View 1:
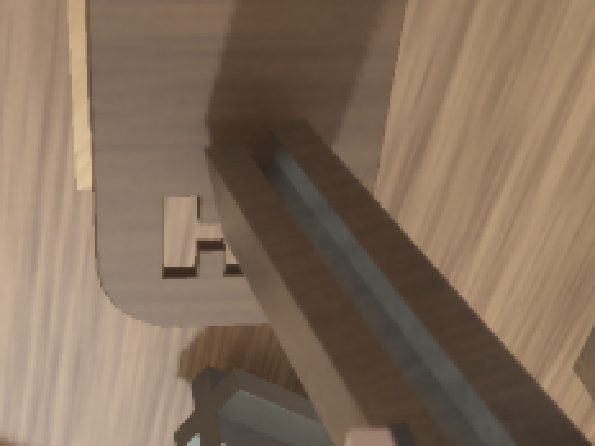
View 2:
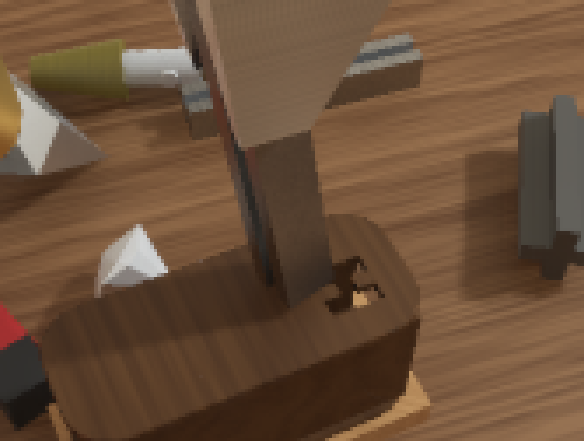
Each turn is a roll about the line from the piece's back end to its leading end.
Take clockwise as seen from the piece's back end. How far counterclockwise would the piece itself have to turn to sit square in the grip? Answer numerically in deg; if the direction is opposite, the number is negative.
-13.2

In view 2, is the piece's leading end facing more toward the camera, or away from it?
away

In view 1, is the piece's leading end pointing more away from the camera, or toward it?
away

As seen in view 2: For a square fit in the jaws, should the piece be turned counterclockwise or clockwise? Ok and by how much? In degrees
13.2° clockwise
